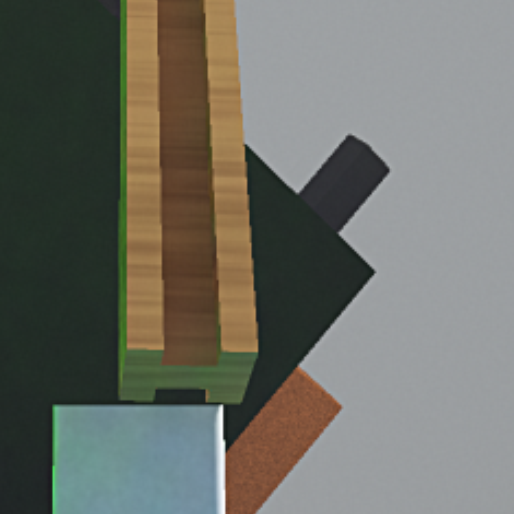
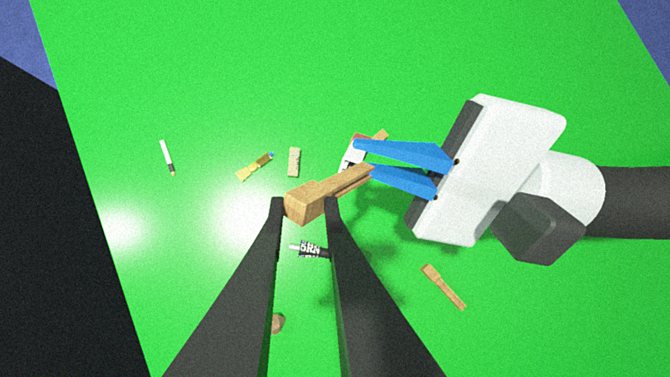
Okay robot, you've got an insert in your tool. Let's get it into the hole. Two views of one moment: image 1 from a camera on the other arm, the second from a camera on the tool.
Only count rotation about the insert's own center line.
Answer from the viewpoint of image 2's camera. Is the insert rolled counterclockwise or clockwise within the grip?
Clockwise

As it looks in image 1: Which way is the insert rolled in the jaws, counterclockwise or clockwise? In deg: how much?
Counterclockwise, 12°

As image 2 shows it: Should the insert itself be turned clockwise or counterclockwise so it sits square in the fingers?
Counterclockwise

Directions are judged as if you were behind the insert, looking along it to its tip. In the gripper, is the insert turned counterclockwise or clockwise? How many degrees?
Clockwise, 12°

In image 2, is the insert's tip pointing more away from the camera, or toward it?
Away

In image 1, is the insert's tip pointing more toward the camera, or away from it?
Toward
